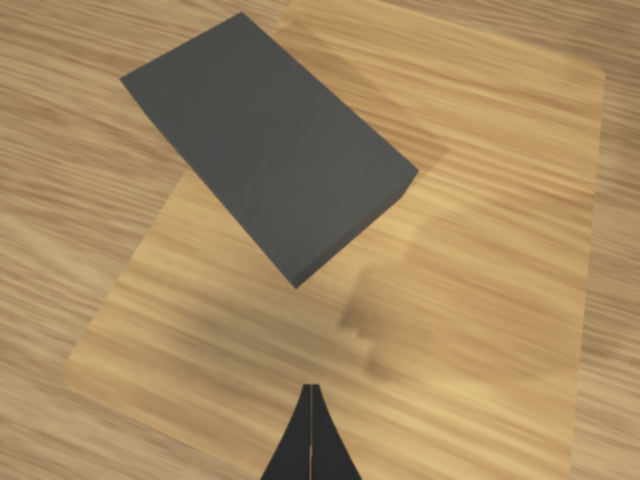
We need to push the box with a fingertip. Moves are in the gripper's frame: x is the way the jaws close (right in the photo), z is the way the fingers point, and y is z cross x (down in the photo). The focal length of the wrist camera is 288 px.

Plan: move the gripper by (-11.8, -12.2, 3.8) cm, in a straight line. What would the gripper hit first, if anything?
Nothing

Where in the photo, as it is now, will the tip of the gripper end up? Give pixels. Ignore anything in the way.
(19, 79)

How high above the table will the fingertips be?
7.0 cm
